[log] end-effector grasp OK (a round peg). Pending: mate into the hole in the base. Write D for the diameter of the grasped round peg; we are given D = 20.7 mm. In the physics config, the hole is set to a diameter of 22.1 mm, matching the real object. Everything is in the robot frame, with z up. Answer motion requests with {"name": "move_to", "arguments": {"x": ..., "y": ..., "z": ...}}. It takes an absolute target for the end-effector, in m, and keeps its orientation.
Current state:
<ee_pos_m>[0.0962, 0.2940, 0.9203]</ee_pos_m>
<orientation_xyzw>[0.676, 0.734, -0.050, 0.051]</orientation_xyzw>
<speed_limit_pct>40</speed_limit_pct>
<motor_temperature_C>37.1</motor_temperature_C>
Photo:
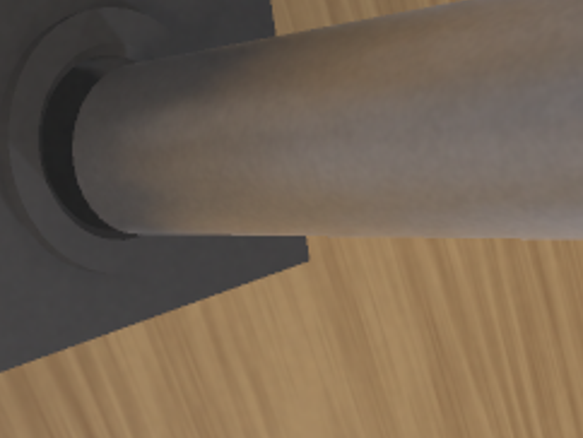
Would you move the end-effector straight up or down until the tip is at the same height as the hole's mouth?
{"name": "move_to", "arguments": {"x": 0.0962, "y": 0.2940, "z": 0.9175}}
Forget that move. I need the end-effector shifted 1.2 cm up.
{"name": "move_to", "arguments": {"x": 0.0962, "y": 0.2940, "z": 0.9323}}
